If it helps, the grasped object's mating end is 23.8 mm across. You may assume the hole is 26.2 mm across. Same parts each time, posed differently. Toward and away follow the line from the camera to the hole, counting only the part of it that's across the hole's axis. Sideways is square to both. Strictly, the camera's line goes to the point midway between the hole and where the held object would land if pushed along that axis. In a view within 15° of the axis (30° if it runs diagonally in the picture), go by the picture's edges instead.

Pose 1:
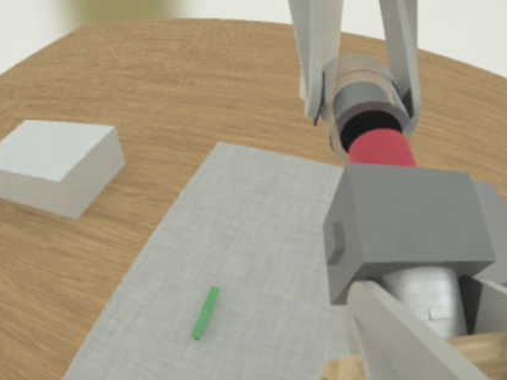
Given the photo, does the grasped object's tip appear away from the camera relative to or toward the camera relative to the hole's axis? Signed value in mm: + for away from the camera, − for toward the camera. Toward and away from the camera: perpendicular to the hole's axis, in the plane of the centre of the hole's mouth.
-3

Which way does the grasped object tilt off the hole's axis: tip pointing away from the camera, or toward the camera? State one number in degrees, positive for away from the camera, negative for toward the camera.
-10

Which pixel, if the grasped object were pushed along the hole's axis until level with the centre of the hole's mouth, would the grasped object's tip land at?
(372, 131)

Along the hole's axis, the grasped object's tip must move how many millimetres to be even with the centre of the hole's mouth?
11 mm

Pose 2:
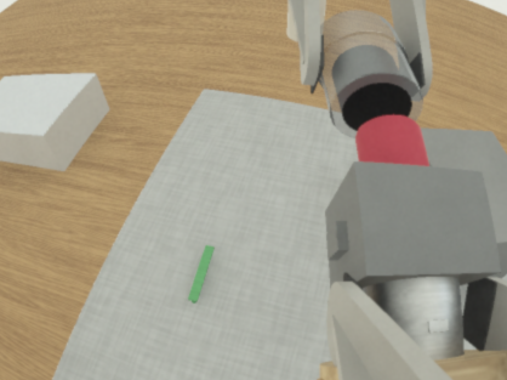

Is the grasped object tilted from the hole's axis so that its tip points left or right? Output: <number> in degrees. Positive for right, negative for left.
5

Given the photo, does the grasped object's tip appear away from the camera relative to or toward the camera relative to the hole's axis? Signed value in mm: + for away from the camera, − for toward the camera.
4

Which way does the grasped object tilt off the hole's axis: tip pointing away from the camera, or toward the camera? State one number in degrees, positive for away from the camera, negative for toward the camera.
-8

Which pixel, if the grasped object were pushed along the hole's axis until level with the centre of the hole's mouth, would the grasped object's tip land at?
(382, 116)

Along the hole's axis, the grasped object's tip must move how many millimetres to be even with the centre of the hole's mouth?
9 mm

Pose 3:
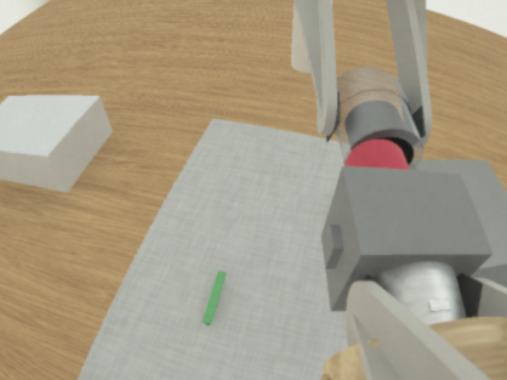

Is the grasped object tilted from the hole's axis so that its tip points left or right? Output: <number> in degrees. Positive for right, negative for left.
-2

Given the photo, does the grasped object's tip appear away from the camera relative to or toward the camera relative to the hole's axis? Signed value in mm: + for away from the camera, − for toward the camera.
-9

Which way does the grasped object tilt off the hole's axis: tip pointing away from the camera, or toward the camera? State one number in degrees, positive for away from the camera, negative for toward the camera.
3

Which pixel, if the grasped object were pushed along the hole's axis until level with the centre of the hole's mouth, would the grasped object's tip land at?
(370, 148)

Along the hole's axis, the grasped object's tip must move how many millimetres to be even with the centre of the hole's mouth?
7 mm

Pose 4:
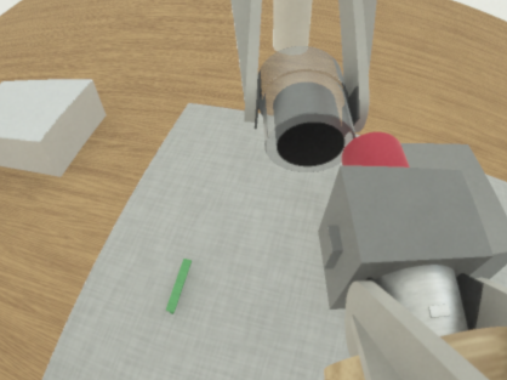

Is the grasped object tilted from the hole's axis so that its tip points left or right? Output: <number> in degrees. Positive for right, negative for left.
-3

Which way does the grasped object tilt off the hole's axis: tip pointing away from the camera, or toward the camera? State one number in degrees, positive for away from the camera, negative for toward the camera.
1

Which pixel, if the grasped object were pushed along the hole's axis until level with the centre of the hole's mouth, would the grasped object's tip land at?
(368, 144)

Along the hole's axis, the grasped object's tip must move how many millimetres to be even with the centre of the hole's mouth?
4 mm
